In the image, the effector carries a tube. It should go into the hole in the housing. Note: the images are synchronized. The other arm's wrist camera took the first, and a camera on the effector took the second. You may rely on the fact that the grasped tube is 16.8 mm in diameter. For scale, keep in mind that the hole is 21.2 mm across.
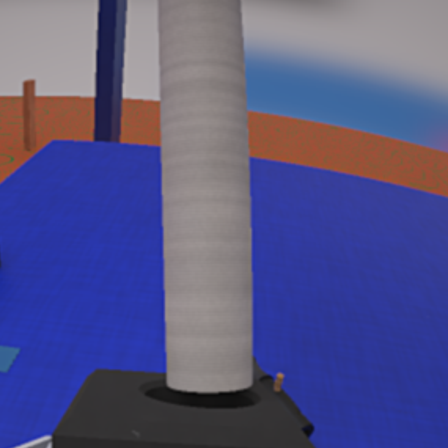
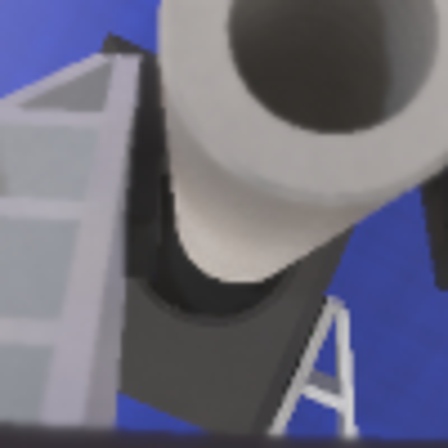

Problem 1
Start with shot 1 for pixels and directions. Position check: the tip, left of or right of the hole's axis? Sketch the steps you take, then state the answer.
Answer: Tip at (209, 383), hole at (200, 392)
Gap along the axis ≈ 1.1 mm
Pushed straight in, it lands at (209, 388)
Its miss has a component of 8.5 px right
Scale that way ≈ 5.15 px/mm
Offset = 8.5 / 5.15 = 1.7 mm
Answer: right

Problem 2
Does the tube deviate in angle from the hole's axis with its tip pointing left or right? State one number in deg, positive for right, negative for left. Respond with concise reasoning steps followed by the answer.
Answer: Tip at (209, 383)
50 mm back along its center line: (204, 130)
If it were straight, that would be at (230, 130)
The difference has a component of 26.1 px left
At about 5.22 px/mm, that's 26.1 / 5.22 = 5.0 mm
Its back end leans asin(5.0 / 50) = 6° that way, so its tip points right
Answer: 6

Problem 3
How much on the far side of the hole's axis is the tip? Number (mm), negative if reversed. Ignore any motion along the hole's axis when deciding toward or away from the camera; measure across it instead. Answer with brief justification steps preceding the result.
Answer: Tip at (209, 383), hole at (200, 392)
Gap along the axis ≈ 1.1 mm
Pushed straight in, it lands at (209, 388)
Its miss has a component of 4.3 px farther from the camera
Scale that way ≈ 1.13 px/mm
Offset = 4.3 / 1.13 = 3.8 mm
Answer: 3.8

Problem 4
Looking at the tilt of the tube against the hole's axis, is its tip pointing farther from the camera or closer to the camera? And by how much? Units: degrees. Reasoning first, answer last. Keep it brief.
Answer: If it were straight, the tube would be seen about 78° from end-on
It's seen about 79° from end-on
Its back end leans 79 - 78 = 1° farther from the camera, so its tip points closer to the camera
Answer: 1° closer
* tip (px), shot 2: (241, 219)
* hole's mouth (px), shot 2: (214, 238)
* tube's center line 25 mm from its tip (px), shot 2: (248, 204)
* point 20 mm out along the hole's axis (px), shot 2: (230, 239)
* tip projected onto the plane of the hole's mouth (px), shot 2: (240, 219)
